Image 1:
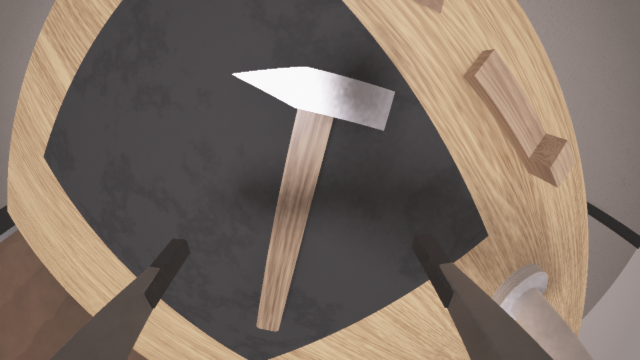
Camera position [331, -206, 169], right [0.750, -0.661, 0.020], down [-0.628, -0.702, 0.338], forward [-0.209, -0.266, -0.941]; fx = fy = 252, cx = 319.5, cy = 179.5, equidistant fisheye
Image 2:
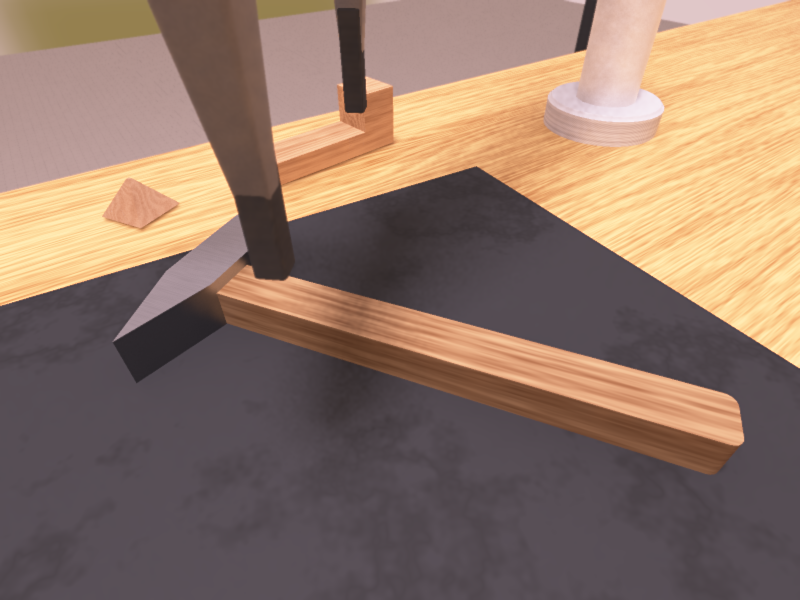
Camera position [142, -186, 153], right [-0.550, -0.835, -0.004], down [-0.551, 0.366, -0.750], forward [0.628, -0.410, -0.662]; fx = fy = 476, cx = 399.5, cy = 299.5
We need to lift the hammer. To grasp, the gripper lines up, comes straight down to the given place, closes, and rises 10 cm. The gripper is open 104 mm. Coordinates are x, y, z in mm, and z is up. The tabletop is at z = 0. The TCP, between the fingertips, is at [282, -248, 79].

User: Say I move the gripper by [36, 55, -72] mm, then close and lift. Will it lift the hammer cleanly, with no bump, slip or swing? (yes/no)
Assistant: no

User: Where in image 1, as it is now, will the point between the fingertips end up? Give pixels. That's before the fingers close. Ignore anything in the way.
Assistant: [286, 92]

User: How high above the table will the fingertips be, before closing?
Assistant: 7 mm

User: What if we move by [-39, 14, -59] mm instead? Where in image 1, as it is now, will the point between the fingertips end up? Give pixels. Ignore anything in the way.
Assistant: [247, 214]
